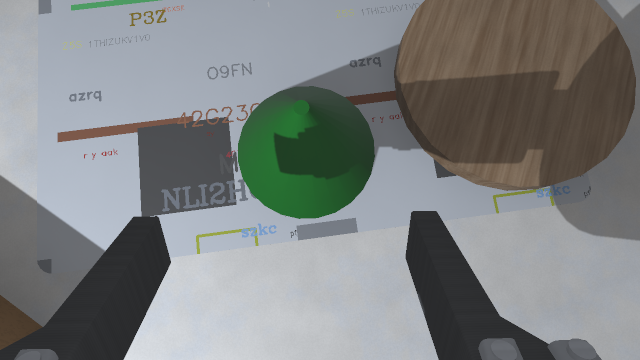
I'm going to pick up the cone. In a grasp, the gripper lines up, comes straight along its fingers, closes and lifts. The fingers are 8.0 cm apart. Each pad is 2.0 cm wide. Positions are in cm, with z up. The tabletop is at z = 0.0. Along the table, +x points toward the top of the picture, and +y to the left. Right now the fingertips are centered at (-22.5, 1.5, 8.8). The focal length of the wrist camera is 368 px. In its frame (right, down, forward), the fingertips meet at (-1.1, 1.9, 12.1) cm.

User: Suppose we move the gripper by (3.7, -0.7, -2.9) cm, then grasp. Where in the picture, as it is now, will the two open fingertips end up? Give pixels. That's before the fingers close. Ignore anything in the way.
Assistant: (216, 154) and (403, 151)

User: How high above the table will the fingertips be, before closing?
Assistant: 5.9 cm

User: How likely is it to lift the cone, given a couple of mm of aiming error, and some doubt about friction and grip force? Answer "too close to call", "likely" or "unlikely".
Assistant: unlikely

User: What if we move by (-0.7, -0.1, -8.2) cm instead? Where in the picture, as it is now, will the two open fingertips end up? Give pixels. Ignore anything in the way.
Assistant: (228, 256) and (375, 253)
